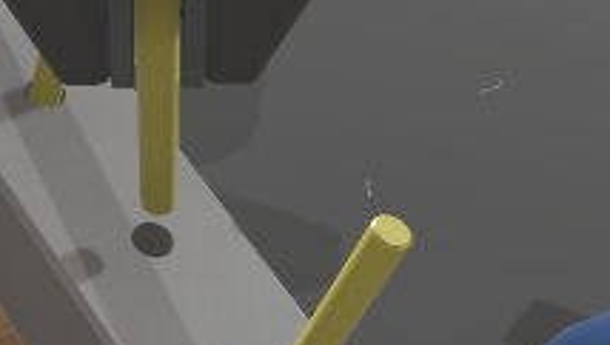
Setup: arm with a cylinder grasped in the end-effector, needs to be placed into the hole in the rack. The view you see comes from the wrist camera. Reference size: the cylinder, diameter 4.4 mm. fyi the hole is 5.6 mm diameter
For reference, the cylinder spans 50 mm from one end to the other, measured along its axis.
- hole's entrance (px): (152, 239)
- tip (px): (158, 201)
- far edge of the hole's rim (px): (159, 224)
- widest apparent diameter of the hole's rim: 44 px
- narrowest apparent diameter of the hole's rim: 33 px
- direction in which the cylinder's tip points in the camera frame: [-0.03, 0.38, 0.92]
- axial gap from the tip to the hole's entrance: 6.4 mm
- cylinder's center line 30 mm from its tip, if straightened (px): (232, 24)
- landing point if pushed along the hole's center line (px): (145, 233)
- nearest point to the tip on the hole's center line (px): (166, 208)

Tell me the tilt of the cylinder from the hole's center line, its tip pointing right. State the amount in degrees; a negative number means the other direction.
+11

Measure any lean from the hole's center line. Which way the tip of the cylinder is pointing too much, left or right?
It points too much to the right.

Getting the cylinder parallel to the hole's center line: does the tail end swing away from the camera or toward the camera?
away

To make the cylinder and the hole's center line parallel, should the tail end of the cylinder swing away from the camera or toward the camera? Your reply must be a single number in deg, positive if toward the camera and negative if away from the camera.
-16
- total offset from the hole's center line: 1.3 mm
